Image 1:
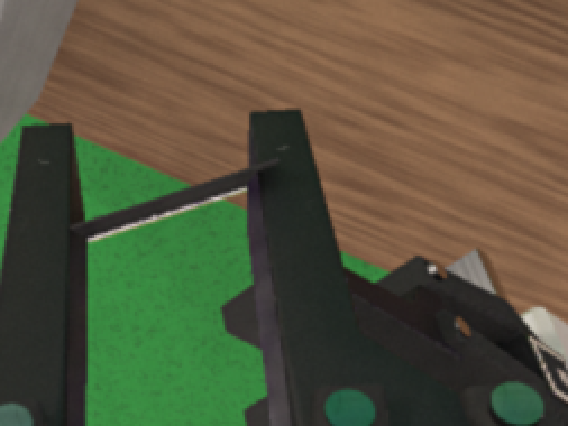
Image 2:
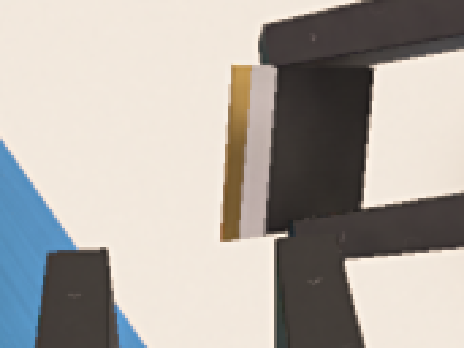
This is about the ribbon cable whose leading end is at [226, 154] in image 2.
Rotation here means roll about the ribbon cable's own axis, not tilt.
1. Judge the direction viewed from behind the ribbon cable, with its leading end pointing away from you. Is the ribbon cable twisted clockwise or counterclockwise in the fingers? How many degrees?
15° counterclockwise
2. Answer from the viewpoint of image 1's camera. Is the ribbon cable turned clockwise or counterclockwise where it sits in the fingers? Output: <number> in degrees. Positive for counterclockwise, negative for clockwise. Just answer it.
15
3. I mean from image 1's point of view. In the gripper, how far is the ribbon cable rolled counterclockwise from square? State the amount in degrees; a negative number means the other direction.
15
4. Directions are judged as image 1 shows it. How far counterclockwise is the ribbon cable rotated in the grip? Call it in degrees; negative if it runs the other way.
15
